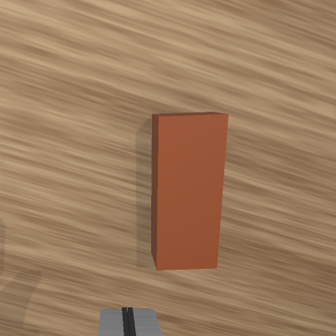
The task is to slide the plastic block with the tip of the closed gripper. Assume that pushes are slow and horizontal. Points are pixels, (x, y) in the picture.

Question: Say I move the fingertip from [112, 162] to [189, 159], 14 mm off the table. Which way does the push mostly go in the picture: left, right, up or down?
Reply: right

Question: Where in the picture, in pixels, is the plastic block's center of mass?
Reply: [184, 191]

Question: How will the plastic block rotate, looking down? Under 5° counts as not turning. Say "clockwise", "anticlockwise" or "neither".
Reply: clockwise
